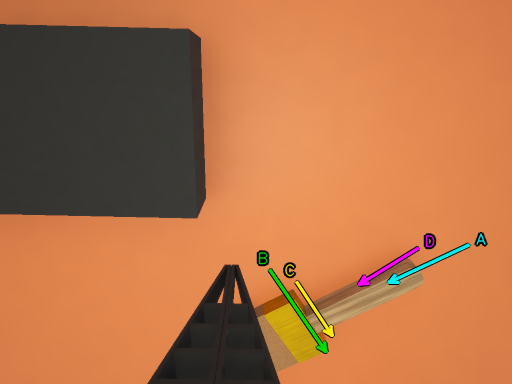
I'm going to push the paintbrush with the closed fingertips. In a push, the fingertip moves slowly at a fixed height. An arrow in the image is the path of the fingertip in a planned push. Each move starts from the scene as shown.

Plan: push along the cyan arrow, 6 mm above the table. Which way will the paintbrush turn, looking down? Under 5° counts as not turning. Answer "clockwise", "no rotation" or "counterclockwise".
no rotation

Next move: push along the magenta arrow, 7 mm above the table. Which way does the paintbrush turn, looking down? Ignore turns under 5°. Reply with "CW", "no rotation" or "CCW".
no rotation
